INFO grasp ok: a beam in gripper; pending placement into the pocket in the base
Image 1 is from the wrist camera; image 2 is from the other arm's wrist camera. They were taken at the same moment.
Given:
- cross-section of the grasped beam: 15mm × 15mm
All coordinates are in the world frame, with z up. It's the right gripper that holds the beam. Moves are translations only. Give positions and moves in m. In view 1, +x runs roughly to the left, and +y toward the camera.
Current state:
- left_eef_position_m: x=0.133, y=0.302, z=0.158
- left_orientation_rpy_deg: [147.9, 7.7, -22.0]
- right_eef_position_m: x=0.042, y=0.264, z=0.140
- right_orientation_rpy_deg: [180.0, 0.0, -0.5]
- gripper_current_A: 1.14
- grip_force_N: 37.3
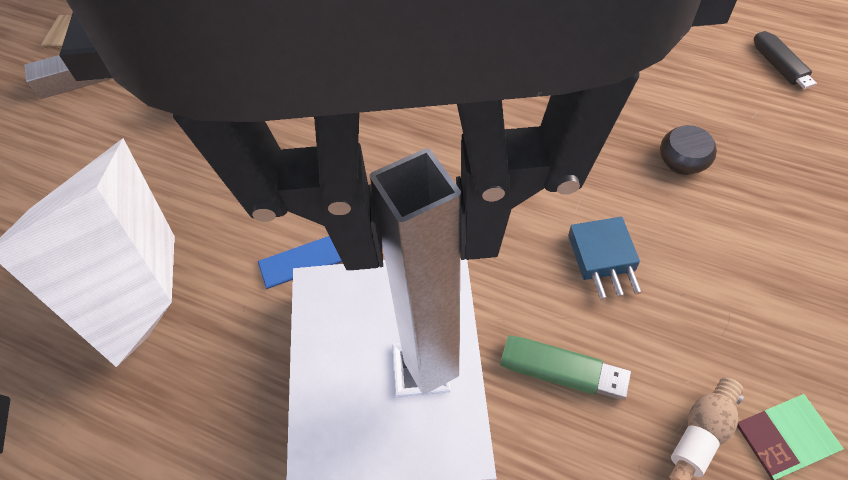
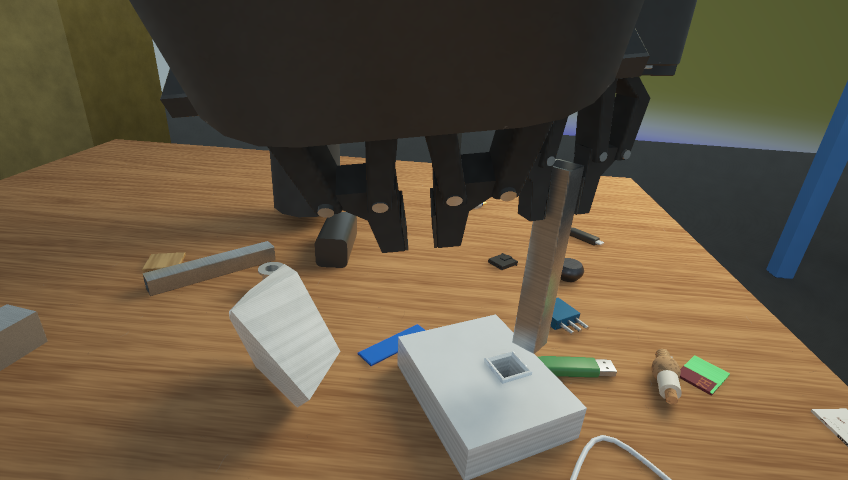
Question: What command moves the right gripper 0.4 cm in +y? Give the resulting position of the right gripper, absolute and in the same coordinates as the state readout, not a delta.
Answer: x=0.042, y=0.268, z=0.140

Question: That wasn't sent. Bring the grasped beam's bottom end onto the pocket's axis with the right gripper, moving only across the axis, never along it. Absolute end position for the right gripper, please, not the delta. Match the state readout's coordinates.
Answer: x=0.046, y=0.254, z=0.140
